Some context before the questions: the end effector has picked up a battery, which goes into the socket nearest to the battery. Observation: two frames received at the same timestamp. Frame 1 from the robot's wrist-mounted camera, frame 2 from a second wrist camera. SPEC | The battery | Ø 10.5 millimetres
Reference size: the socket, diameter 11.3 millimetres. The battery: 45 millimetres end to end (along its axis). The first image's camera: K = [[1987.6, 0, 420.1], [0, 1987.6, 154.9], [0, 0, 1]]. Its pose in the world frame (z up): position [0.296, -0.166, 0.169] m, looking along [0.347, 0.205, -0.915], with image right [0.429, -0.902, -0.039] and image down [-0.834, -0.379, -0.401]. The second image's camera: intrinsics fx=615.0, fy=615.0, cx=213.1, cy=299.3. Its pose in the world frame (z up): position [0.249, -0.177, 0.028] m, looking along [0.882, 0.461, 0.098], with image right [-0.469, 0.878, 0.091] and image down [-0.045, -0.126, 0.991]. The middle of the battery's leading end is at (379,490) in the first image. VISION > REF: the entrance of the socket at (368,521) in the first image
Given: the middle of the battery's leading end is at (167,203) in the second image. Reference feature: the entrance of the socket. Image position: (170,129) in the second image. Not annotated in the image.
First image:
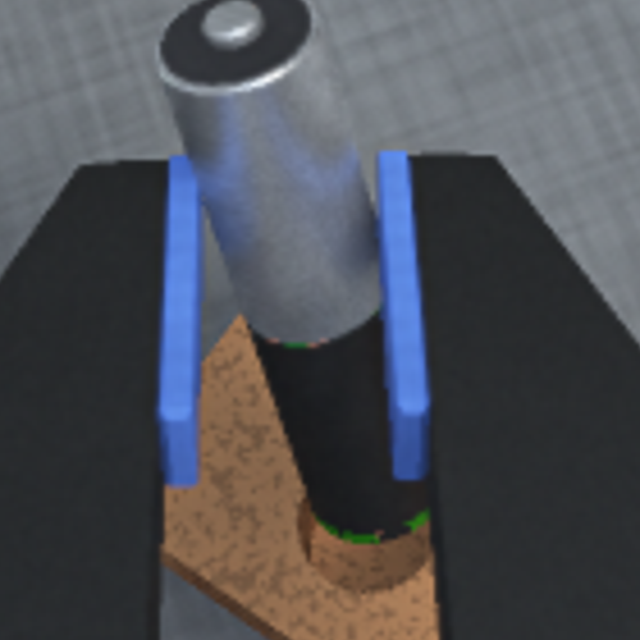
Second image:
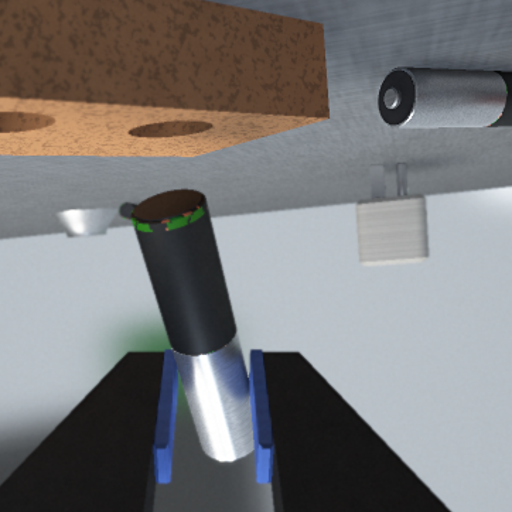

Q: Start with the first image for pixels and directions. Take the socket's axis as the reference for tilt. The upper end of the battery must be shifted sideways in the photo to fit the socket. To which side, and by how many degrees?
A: Right, 9°
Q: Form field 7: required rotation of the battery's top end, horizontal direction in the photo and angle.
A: Right, 9°
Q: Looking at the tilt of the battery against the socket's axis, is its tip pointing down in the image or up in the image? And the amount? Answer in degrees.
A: down, 25°
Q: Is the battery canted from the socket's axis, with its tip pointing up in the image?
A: no
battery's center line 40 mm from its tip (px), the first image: (251,83)
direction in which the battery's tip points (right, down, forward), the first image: [0.18, 0.74, 0.65]
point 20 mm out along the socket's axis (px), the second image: (185,279)
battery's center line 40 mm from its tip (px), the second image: (226,421)
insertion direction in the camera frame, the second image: [-0.09, -0.99, -0.10]
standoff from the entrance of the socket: 10 mm
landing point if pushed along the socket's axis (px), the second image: (160,130)
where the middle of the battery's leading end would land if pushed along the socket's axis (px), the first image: (386,520)
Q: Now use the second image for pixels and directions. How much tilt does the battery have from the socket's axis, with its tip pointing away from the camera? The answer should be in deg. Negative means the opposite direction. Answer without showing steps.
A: -25
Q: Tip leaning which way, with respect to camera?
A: Toward the camera.
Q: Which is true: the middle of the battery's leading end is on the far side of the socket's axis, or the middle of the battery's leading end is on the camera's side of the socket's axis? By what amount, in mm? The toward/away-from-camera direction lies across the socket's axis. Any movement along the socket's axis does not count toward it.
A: 0 mm
